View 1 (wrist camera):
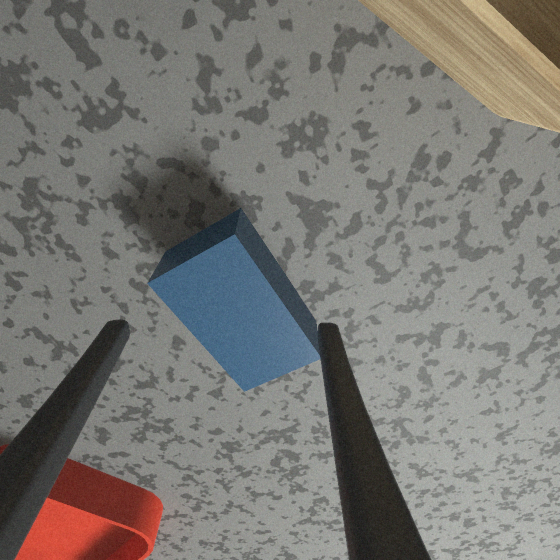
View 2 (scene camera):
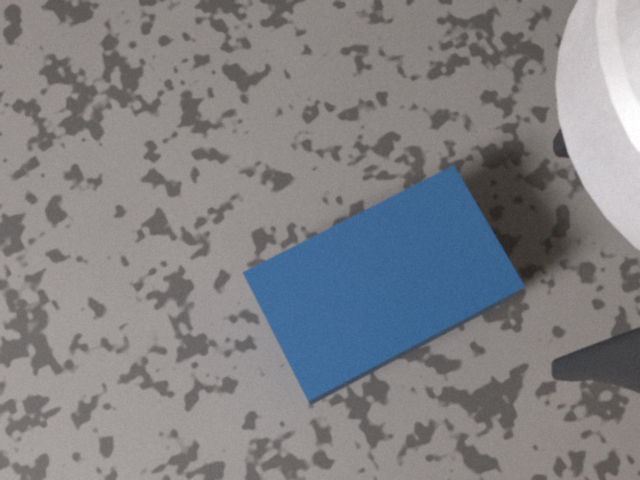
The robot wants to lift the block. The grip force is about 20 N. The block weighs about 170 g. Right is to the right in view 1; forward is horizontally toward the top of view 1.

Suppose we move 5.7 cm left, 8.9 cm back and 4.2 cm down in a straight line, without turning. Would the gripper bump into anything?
No.
